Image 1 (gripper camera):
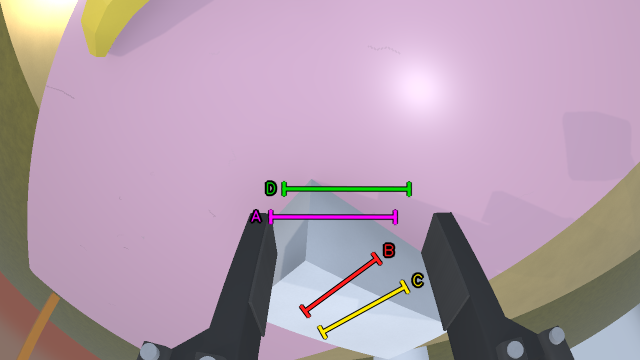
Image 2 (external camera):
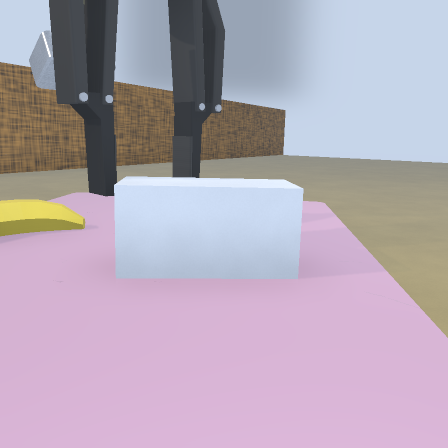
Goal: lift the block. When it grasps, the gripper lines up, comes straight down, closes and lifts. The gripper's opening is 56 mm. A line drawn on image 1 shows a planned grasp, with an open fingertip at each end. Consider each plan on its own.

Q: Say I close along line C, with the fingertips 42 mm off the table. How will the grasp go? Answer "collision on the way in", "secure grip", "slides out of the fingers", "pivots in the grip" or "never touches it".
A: secure grip

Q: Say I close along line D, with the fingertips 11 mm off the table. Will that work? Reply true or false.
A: false

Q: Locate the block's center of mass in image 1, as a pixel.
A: [356, 285]

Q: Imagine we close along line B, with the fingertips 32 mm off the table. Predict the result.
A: It's held firmly, and lifts cleanly.
